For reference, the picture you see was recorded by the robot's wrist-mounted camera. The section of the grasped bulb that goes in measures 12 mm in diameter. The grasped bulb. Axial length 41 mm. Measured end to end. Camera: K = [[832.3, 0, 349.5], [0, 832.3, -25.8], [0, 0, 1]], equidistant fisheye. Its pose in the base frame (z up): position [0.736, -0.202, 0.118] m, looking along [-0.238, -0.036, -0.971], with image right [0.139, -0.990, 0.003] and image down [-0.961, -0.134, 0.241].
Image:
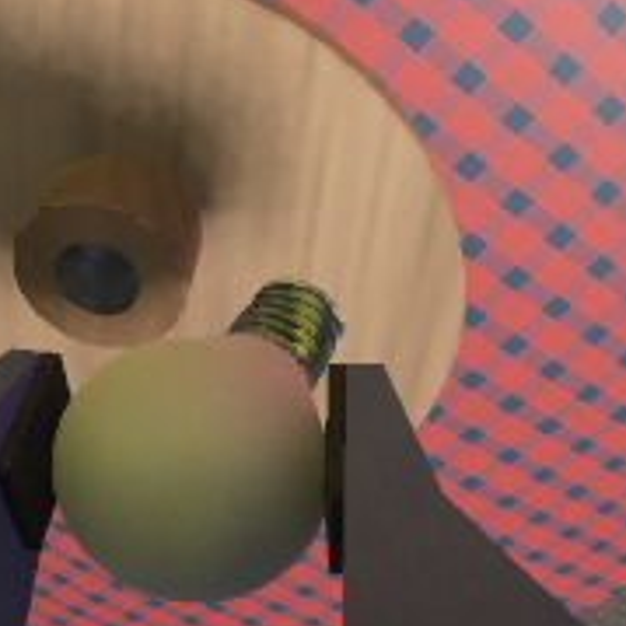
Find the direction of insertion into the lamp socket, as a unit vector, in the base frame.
[0.00, 0.00, -1.00]
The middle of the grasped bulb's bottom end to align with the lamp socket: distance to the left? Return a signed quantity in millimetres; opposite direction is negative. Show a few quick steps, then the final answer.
Leading end at x=300, y=316, lamp socket at x=96, y=280
Gap along the axis ≈ 13.9 mm
Pushed straight in, it lands at x=305, y=254
Its miss has a component of 194.3 px to the right
Scale that way ≈ 7.28 px/mm
Offset = 194.3 / 7.28 = 26.7 mm
So: 26.7
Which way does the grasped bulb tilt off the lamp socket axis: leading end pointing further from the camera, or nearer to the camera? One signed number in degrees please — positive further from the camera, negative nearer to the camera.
-6
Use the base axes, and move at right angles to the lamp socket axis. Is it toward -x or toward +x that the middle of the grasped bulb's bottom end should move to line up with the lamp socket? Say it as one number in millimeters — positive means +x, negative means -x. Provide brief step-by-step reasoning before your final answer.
Move to the right ≈ -26.7 mm, along [-0.17, -0.99, 0.00]
Move further from the camera ≈ 14.6 mm, along [-0.99, 0.17, 0.00]
x: -26.7 × -0.17 + 14.6 × -0.99 = -9.9 mm
So: -9.9
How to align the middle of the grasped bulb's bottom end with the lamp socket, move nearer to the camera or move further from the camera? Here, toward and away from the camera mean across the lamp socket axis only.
further
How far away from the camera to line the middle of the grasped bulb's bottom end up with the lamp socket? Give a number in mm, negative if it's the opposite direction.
14.6
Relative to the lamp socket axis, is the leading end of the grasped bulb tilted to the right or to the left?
right
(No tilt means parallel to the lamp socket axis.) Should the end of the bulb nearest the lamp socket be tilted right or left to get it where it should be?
left
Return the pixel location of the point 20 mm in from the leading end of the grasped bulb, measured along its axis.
x=226, y=422
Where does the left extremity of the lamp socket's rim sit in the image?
x=54, y=265
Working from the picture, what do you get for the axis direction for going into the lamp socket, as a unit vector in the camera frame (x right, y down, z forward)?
[0.00, -0.24, 0.97]
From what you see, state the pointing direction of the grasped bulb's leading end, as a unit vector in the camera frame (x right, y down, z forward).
[0.33, -0.23, 0.91]
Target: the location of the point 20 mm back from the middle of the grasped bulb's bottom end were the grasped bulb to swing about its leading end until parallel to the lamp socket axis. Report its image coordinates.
x=290, y=431
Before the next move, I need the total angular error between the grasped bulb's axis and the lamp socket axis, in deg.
19
